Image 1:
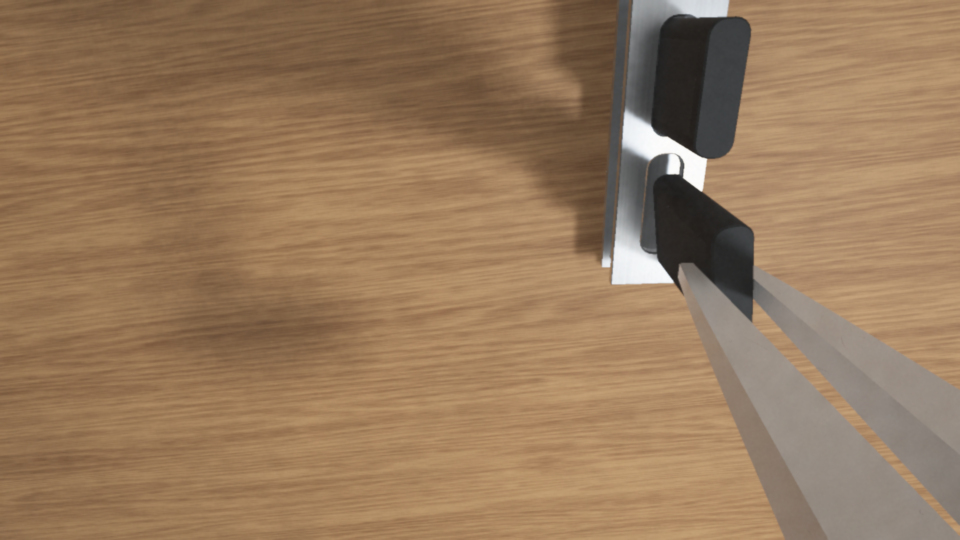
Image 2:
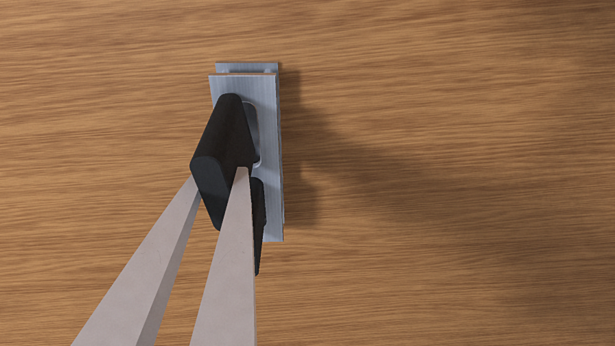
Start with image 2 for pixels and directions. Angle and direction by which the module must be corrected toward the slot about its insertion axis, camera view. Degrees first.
9° clockwise
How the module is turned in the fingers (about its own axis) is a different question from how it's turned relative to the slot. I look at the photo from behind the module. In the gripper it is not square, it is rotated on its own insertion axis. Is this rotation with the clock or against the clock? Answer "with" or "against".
against
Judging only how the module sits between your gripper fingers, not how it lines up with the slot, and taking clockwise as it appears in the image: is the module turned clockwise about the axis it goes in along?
No
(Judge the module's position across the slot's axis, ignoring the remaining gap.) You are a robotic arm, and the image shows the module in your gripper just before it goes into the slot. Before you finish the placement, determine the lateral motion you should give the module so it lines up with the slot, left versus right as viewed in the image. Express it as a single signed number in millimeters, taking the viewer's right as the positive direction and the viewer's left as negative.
+6 mm
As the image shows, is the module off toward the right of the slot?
No
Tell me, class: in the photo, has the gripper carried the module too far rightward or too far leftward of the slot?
It has carried it too far leftward.
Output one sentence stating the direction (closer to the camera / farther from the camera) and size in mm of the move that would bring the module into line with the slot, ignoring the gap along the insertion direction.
Move it 5 mm farther from the camera.
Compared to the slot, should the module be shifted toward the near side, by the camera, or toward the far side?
Toward the far side, 5 mm.
